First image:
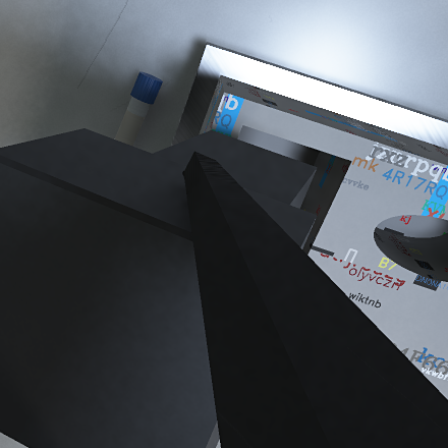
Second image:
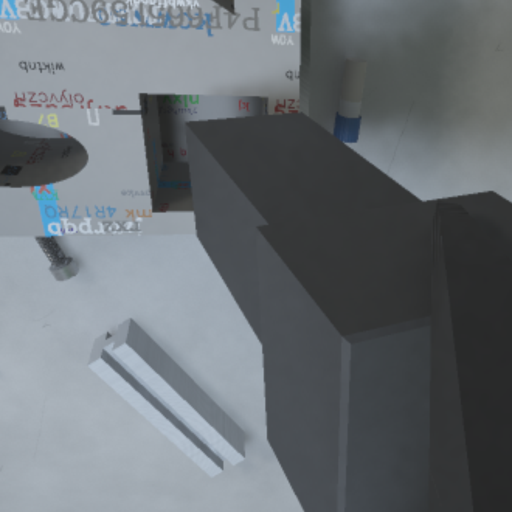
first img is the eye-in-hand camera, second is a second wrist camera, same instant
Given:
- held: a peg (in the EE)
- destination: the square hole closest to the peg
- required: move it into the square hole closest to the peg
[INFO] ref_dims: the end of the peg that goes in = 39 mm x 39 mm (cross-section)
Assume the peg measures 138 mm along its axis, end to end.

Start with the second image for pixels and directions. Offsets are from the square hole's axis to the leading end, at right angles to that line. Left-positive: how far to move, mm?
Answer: 14 mm
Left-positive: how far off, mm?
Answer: -14 mm
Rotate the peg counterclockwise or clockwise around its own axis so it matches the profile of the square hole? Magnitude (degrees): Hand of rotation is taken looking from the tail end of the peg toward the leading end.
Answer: clockwise, 1°
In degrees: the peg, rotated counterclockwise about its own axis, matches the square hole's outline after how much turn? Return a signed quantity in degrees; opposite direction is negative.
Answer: -1
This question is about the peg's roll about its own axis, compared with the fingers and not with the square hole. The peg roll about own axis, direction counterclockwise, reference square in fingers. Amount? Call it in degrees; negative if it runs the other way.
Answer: 9
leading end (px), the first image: [243, 199]
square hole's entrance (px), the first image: [274, 195]
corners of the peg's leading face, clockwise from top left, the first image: [211, 130], [317, 167], [275, 267], [177, 228]
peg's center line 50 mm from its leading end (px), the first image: [208, 231]
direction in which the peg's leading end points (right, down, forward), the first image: [0.41, -0.28, 0.87]
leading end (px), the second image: [248, 174]
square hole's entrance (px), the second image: [208, 156]
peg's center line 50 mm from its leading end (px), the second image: [302, 235]
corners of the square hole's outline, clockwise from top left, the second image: [138, 93], [268, 96], [269, 211], [152, 212]
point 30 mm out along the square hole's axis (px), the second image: [206, 187]
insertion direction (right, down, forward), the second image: [-0.19, -0.55, 0.81]
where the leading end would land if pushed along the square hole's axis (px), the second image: [246, 155]
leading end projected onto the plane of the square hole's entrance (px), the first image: [240, 185]
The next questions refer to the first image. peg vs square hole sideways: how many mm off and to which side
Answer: 11 mm, left
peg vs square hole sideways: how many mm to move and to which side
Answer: 11 mm, right
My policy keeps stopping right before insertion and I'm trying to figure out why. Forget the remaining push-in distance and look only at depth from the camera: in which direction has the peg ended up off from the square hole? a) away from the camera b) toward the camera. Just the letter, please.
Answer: b
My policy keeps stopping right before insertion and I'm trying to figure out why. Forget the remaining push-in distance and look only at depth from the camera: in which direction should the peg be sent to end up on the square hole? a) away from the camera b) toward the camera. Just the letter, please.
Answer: a
